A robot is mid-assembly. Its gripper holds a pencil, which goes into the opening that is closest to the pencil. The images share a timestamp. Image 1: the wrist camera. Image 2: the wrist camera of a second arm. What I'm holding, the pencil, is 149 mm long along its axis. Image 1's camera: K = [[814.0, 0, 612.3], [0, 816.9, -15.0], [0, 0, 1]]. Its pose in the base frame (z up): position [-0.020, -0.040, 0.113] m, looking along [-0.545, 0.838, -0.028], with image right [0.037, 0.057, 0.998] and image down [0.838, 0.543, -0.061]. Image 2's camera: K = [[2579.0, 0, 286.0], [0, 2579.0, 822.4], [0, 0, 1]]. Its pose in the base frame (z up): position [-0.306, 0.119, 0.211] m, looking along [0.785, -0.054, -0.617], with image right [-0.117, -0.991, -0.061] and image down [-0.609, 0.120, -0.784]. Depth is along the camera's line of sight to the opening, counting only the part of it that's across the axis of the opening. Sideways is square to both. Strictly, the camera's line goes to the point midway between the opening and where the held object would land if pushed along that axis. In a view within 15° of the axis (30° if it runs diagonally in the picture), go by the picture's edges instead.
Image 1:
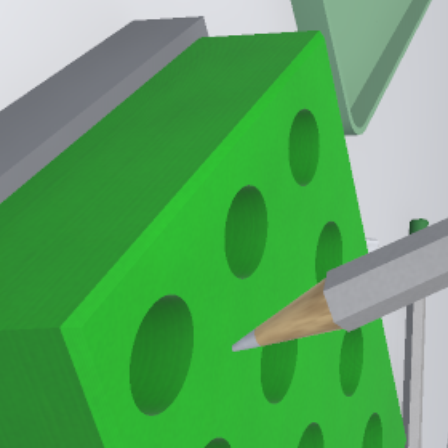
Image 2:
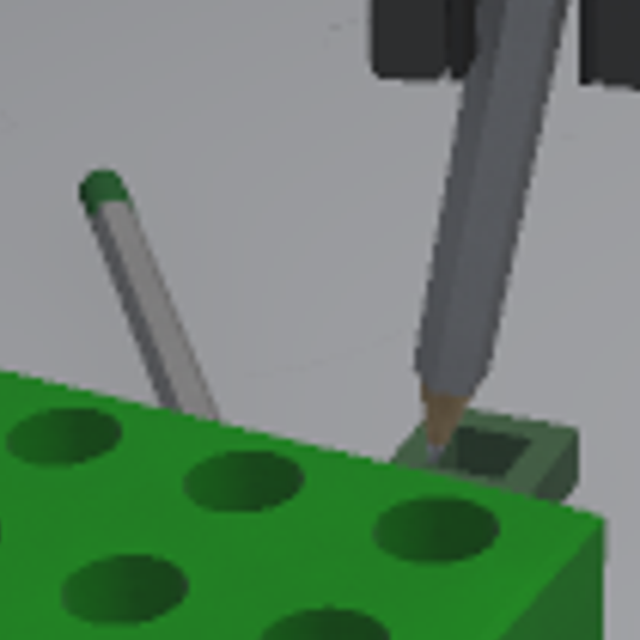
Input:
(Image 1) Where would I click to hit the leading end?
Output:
(233,348)

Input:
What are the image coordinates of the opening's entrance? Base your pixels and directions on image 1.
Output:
(163,353)

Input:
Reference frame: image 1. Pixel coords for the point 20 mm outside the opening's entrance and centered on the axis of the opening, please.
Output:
(304,346)

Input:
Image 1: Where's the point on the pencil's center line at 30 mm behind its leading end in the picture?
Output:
(433,258)

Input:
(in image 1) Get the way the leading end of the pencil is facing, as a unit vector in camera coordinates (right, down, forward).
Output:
[-0.92, 0.39, -0.07]

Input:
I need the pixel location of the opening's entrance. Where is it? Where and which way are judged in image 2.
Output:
(435,529)

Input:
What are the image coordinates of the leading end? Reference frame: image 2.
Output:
(433,460)

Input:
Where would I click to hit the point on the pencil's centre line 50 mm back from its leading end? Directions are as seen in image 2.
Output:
(496,137)

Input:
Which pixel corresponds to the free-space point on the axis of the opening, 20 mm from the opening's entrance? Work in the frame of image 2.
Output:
(431,382)

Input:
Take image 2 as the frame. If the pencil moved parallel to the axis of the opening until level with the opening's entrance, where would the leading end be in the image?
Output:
(435,530)

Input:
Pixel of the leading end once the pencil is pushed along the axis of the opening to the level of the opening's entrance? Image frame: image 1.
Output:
(164,351)

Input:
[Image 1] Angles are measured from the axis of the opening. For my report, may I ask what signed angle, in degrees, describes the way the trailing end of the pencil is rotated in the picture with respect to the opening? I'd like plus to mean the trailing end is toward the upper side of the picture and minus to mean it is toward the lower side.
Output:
+20°

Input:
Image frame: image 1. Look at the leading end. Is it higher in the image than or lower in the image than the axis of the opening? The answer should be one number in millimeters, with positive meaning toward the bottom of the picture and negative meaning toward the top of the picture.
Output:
0
